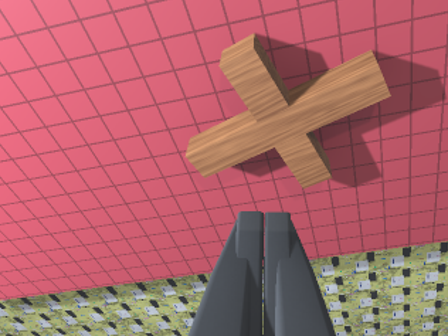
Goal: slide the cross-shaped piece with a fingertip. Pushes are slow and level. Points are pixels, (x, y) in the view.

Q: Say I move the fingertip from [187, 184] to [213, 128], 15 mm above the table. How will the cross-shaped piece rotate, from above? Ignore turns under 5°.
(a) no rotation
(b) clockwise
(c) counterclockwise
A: b
